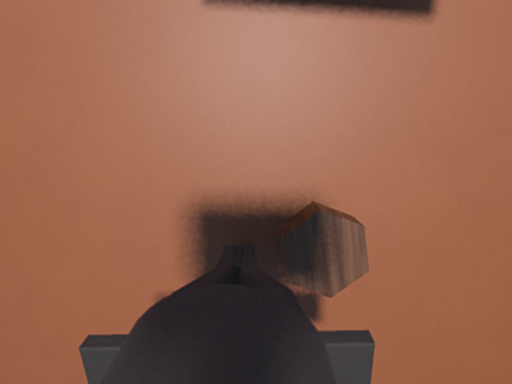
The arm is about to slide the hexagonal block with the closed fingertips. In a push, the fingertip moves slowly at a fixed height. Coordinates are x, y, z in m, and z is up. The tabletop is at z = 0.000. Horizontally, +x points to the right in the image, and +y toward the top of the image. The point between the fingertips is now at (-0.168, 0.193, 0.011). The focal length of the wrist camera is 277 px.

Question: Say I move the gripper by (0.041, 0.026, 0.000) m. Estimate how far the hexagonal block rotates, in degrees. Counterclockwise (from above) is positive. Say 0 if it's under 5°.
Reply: -35
